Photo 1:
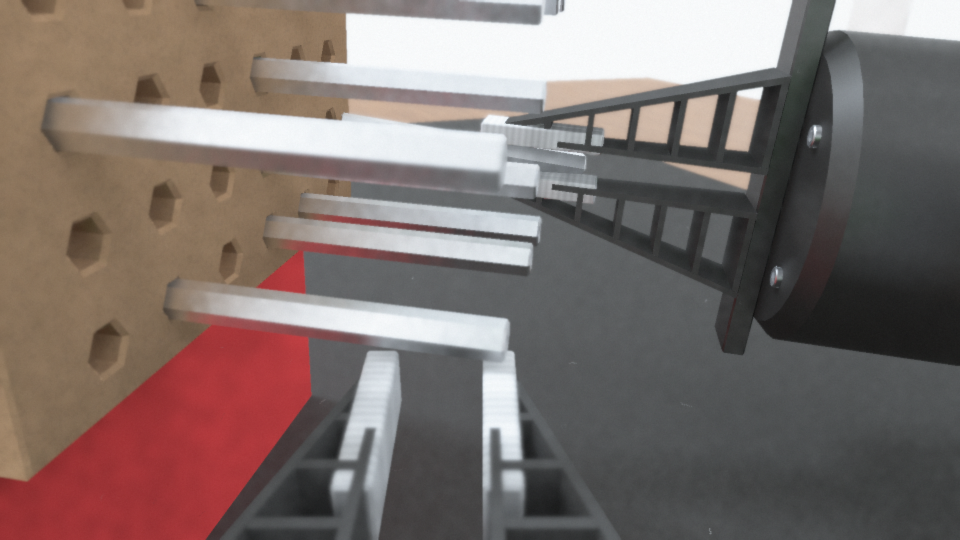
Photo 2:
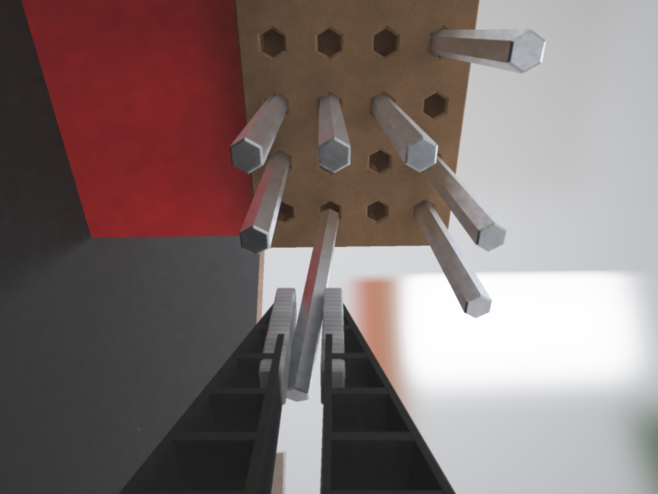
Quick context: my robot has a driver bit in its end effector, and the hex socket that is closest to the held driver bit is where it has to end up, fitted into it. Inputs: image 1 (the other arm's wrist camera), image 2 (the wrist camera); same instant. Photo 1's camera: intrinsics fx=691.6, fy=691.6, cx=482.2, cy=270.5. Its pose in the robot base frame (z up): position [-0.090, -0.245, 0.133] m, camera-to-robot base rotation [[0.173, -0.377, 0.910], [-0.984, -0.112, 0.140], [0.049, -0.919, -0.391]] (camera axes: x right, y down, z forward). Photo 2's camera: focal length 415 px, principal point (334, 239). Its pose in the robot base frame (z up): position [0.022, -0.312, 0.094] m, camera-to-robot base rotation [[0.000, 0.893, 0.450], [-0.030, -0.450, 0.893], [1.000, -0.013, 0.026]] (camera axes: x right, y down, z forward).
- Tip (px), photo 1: (340, 125)
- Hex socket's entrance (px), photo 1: (330, 124)
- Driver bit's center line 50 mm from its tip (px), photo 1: (526, 156)
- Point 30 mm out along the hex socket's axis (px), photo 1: (444, 134)
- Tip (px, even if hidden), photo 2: (330, 215)
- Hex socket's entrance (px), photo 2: (329, 212)
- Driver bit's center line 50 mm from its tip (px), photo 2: (306, 337)
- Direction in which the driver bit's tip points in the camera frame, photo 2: [0.11, -0.68, 0.72]
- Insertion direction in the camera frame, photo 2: [-0.03, -0.45, 0.89]
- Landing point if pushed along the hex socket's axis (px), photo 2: (329, 212)
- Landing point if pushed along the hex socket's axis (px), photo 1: (331, 124)
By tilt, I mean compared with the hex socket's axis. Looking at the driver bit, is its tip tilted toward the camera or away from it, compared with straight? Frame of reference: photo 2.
toward
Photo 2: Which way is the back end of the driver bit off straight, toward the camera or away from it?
Away from the camera, by 16.2°.
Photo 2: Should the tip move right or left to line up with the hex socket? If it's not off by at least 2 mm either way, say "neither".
neither
